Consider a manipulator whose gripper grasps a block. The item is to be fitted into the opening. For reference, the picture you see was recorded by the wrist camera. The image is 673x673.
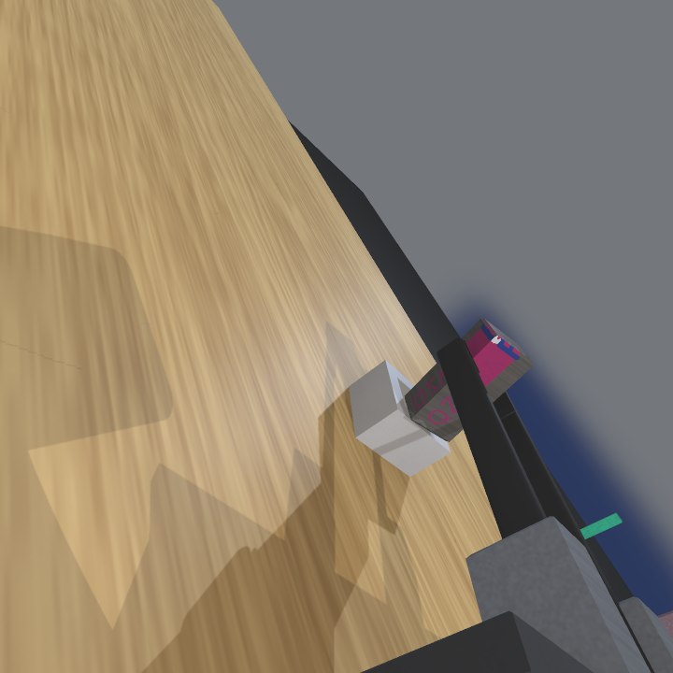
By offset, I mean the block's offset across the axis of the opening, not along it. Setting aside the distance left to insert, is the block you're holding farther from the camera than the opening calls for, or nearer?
Nearer

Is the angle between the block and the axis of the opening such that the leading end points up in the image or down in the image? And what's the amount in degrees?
Down, 10 degrees

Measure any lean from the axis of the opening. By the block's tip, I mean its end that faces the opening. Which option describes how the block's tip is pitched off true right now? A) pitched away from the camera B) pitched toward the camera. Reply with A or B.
A

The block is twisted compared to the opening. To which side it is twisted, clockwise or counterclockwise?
Clockwise

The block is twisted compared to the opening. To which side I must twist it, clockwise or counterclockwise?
Counterclockwise

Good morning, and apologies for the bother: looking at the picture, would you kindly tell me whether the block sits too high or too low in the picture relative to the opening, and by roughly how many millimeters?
Too low, by 7 mm

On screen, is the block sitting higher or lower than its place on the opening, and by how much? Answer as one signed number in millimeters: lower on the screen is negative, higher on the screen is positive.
-7 mm
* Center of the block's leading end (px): [424, 420]
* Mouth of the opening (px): [417, 405]
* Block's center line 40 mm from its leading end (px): [497, 350]
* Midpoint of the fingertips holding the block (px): [469, 367]
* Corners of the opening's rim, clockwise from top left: [397, 377], [428, 404], [437, 433], [405, 405]
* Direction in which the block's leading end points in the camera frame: [-0.60, 0.72, 0.36]
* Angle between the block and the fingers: 94 degrees
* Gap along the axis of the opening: 2 mm
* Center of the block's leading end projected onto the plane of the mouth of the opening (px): [420, 422]
